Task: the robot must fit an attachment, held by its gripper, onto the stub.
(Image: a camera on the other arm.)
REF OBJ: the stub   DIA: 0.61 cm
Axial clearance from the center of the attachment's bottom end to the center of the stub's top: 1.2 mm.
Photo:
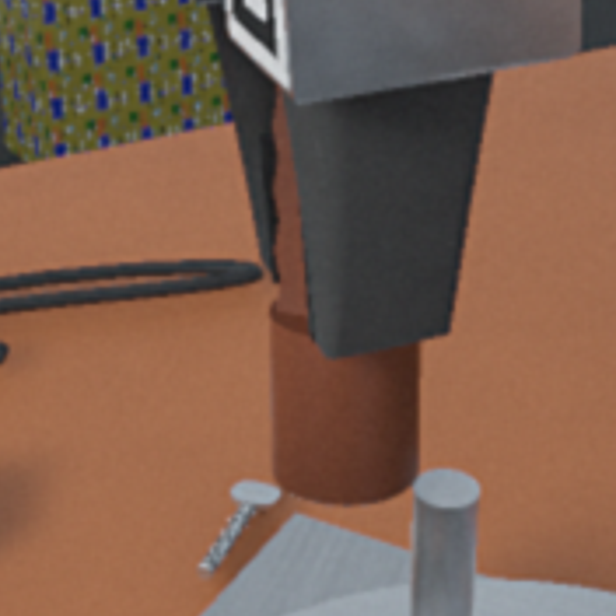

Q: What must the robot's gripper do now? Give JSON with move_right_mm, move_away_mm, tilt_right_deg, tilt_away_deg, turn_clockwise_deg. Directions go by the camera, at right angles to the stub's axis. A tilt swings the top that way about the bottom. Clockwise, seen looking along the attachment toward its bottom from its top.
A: {"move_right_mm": 9.4, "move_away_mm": -0.2, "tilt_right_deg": 1, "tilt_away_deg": -6, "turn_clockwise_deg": 0}
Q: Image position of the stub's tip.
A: (446, 487)
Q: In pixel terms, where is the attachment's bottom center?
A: (345, 470)
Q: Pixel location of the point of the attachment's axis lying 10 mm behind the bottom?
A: (345, 372)
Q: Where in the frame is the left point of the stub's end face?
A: (413, 486)
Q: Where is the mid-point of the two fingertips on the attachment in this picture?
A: (349, 299)
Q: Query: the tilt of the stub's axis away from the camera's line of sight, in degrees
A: 55.6°
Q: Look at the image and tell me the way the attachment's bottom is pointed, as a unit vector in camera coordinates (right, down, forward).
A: [0.02, 0.96, 0.28]
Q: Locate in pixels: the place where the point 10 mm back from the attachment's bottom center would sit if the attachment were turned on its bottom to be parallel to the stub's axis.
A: (345, 377)
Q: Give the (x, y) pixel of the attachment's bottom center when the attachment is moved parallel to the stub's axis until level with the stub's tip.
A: (344, 481)
